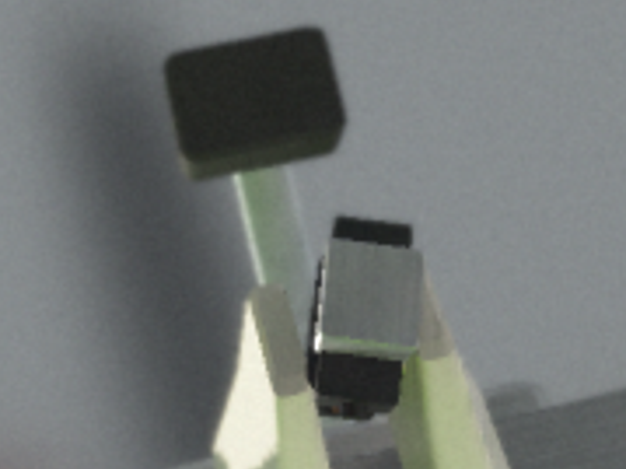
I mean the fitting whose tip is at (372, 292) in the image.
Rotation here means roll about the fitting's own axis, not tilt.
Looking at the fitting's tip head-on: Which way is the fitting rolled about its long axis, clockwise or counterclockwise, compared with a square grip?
clockwise
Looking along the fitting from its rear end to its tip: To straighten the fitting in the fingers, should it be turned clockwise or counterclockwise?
clockwise
